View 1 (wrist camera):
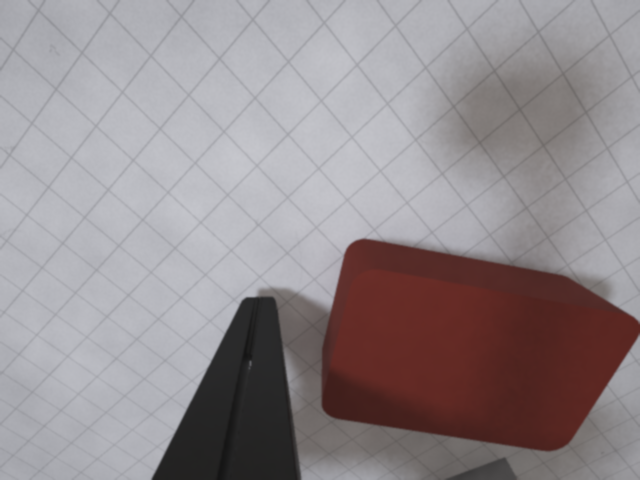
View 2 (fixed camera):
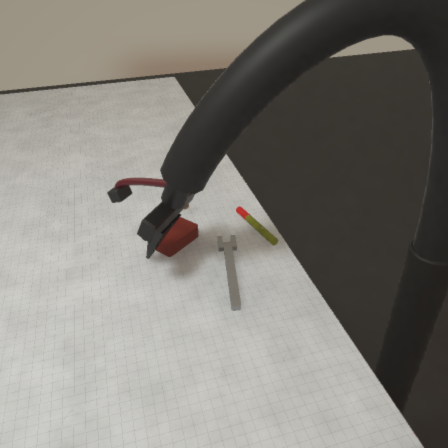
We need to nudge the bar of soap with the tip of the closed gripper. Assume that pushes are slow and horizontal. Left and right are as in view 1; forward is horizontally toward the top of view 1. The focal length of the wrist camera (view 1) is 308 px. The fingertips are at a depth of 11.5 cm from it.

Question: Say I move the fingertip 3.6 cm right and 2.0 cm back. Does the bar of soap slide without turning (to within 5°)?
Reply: No
